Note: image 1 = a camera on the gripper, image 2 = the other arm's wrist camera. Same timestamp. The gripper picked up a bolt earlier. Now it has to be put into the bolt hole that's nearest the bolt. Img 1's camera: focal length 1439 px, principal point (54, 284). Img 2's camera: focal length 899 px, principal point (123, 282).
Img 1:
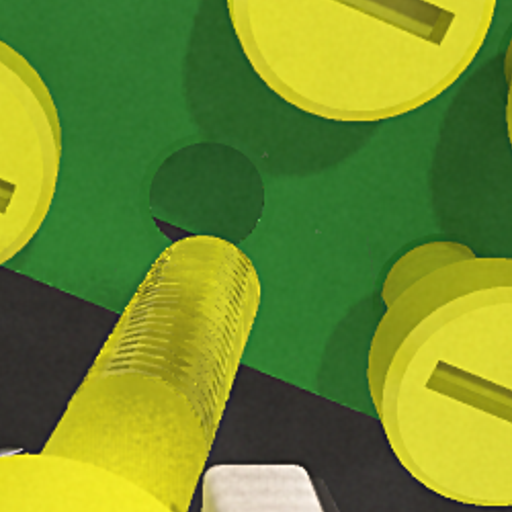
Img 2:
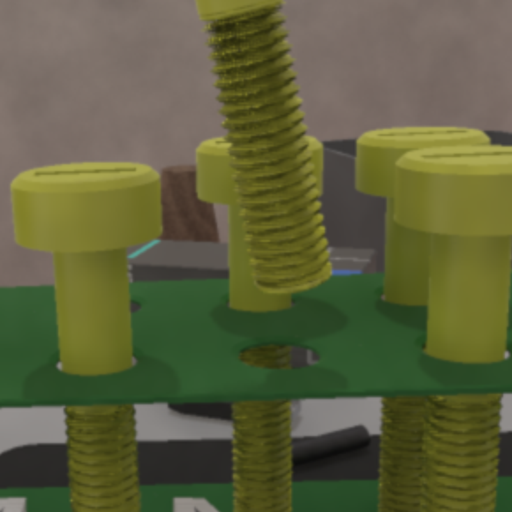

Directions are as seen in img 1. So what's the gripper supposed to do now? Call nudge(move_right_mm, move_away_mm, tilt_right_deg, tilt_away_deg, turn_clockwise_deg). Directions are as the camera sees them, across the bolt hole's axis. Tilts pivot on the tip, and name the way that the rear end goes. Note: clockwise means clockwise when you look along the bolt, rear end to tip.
nudge(2.5, -7.4, 11, 3, 0)
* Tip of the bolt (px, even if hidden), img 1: (204, 287)
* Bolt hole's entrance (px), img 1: (207, 199)
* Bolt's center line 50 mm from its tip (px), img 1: (138, 429)
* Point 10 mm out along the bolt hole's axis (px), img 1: (210, 218)
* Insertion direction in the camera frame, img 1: [0.05, -0.33, 0.94]
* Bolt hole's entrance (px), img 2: (278, 351)
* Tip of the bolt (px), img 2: (293, 279)
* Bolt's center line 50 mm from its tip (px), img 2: (244, 26)
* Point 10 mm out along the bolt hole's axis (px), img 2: (278, 306)
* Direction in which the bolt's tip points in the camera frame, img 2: [0.23, 0.92, 0.31]
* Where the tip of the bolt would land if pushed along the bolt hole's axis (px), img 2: (293, 363)
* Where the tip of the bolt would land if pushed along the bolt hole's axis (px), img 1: (198, 248)
